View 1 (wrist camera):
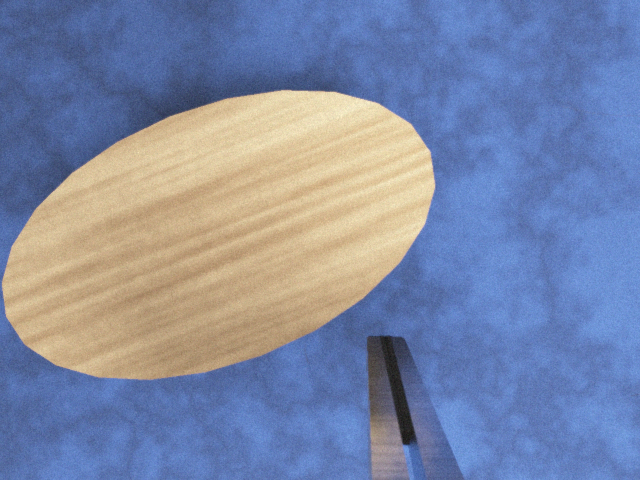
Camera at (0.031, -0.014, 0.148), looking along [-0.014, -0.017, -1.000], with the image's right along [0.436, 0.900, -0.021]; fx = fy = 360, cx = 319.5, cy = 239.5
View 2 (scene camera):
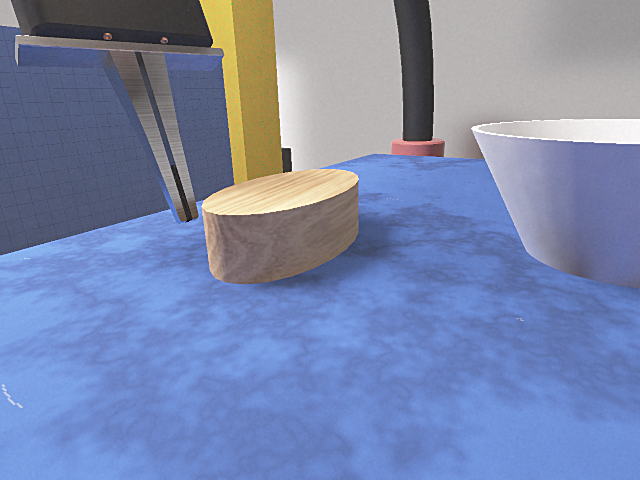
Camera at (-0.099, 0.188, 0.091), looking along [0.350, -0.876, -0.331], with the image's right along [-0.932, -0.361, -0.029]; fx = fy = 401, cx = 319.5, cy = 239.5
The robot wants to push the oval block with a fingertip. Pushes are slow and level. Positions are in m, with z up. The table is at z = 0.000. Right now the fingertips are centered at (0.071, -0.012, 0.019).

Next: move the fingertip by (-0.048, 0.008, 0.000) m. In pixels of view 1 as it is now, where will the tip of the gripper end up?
(346, 210)

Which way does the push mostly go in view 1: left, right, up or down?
up

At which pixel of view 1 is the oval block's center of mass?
(232, 236)

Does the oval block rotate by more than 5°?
Yes.

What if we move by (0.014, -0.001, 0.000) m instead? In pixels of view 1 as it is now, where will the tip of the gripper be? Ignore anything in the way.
(398, 377)

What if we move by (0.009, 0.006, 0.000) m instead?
(411, 357)
